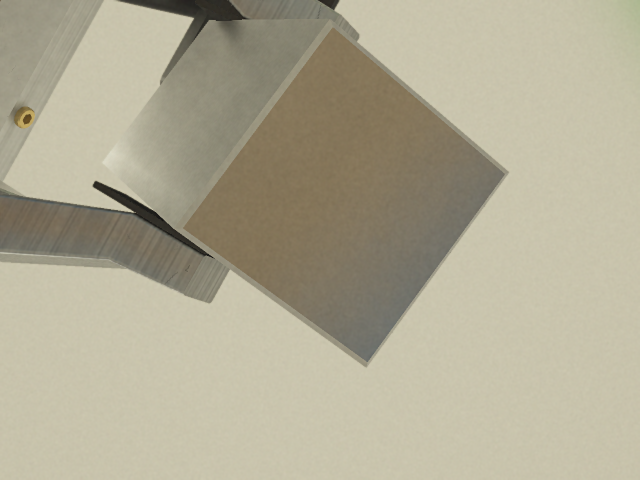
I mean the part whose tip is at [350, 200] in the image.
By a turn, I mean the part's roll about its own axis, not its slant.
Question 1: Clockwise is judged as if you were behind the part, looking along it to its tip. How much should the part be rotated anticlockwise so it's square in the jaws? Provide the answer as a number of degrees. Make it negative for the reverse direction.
-8
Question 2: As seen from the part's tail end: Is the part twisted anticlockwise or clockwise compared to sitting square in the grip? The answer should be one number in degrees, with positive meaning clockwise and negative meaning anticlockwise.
-8
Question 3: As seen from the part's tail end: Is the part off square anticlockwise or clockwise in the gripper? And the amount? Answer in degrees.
anticlockwise, 8 degrees
